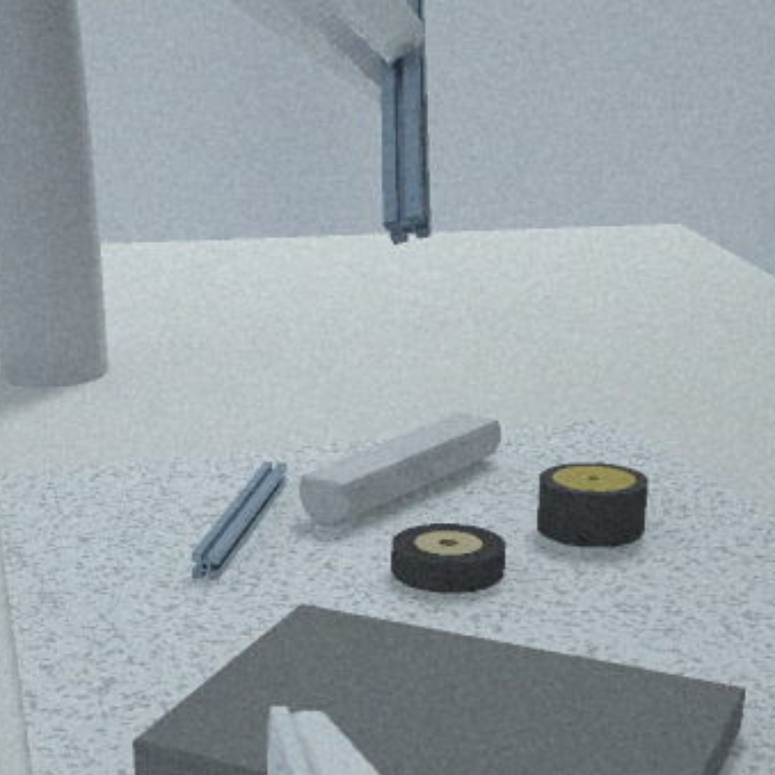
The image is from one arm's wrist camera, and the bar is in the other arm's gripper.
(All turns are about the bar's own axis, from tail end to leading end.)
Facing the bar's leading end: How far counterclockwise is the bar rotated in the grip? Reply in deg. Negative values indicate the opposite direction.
+19
